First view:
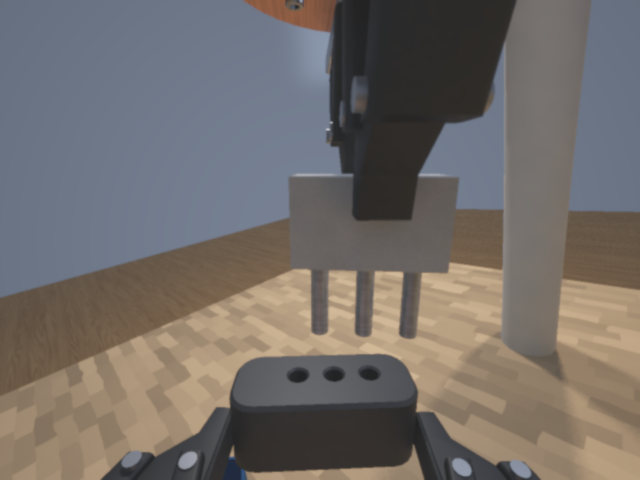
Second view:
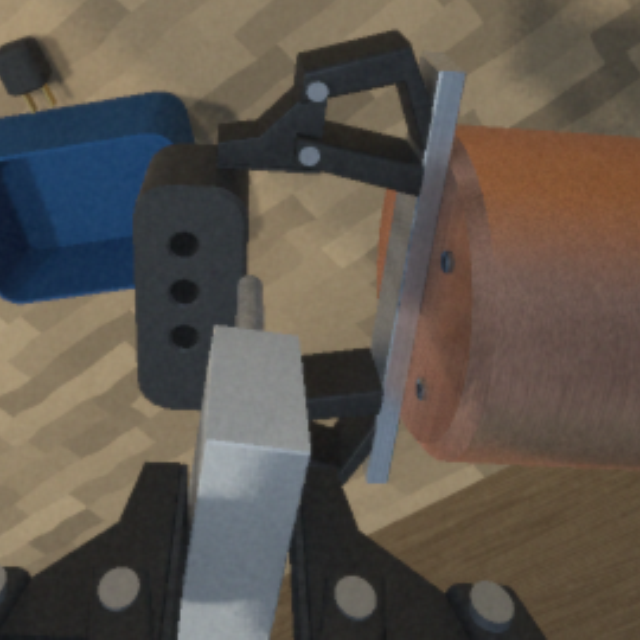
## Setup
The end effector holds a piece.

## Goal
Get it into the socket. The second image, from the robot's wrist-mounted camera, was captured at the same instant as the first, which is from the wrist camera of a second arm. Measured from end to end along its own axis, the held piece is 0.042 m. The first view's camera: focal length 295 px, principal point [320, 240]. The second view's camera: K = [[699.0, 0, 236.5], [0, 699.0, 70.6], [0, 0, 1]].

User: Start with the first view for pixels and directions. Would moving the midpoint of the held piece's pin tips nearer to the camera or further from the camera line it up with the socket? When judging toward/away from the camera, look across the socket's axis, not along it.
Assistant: further

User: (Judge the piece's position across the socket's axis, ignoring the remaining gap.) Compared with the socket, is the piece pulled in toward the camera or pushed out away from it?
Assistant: Pulled in

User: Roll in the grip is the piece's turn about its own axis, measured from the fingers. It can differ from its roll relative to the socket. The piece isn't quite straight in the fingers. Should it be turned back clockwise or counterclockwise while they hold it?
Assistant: It should be turned back counterclockwise, 7 degrees.

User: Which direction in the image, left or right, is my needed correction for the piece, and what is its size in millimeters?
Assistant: Left, 8 mm

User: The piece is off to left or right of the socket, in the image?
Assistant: Right

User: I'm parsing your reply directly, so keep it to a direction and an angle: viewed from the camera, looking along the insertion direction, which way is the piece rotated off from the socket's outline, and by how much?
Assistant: clockwise 7°

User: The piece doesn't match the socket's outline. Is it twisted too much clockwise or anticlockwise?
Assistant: clockwise
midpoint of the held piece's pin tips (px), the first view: [363, 332]
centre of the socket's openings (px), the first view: [333, 373]
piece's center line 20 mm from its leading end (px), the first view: [365, 263]
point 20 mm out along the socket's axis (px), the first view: [334, 319]
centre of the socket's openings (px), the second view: [184, 294]
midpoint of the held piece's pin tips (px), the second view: [240, 340]
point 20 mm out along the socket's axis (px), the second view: [174, 355]
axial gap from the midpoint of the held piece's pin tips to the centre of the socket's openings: 23 mm
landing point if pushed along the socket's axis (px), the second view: [242, 270]
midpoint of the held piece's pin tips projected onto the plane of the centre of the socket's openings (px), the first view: [360, 402]
